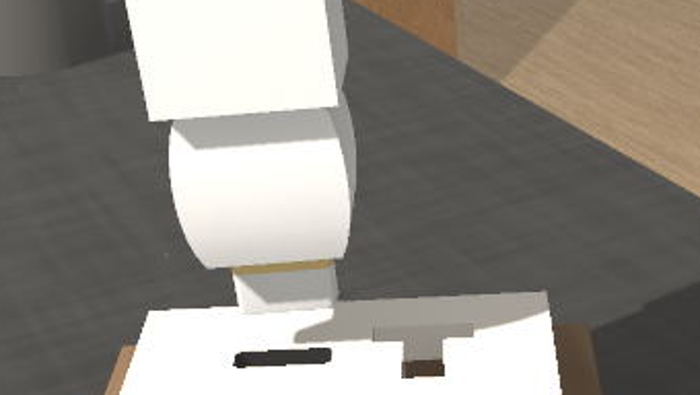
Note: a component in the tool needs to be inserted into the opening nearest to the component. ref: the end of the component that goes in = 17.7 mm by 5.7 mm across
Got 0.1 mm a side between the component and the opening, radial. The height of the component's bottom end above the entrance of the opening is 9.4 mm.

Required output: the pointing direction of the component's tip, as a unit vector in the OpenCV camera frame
[0.07, 0.87, 0.49]
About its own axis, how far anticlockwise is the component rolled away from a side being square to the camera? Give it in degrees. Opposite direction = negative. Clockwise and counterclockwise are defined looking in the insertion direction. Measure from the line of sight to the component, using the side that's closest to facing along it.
-10
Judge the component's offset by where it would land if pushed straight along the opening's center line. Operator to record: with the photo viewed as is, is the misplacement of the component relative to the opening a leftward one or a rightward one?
Rightward
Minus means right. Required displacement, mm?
2.4 mm
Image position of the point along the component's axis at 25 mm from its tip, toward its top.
[269, 178]
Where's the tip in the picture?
[289, 305]
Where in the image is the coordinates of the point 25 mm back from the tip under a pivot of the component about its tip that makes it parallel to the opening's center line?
[274, 178]
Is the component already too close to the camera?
No
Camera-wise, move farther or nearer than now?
Nearer
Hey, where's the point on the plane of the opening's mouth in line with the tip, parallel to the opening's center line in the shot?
[295, 349]
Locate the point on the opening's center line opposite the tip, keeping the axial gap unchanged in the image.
[277, 312]
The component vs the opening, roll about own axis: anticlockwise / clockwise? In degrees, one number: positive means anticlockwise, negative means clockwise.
0
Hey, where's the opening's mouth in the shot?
[283, 357]
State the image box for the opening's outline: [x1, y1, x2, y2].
[232, 346, 333, 368]
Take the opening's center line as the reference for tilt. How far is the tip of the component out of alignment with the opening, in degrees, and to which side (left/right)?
2 degrees, right
